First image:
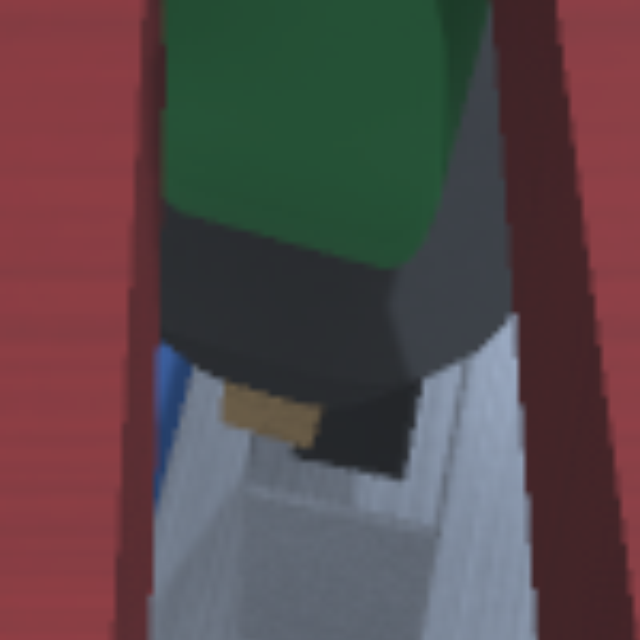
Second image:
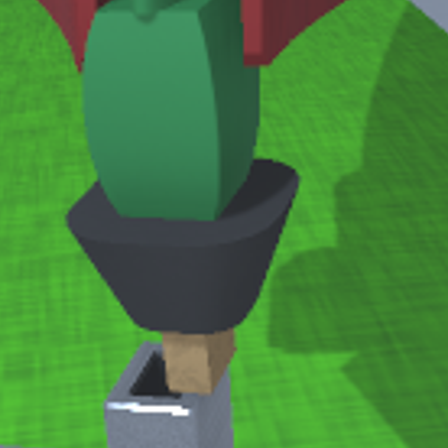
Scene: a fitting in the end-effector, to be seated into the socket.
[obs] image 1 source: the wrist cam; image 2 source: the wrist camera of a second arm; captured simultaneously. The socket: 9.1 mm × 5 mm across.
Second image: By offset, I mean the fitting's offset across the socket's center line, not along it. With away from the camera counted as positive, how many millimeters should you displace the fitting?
1.0 mm

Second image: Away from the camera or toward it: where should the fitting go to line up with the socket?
Away from it

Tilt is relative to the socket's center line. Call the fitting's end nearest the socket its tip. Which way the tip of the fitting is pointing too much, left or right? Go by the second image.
It points too much to the right.

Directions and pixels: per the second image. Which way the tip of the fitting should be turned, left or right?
It should be turned to the left.

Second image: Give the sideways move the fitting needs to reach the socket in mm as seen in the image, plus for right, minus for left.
-3.9 mm

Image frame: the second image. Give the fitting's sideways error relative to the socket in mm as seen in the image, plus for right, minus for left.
+3.9 mm

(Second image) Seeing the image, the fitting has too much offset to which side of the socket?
The right

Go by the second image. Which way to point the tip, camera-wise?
Toward the camera.
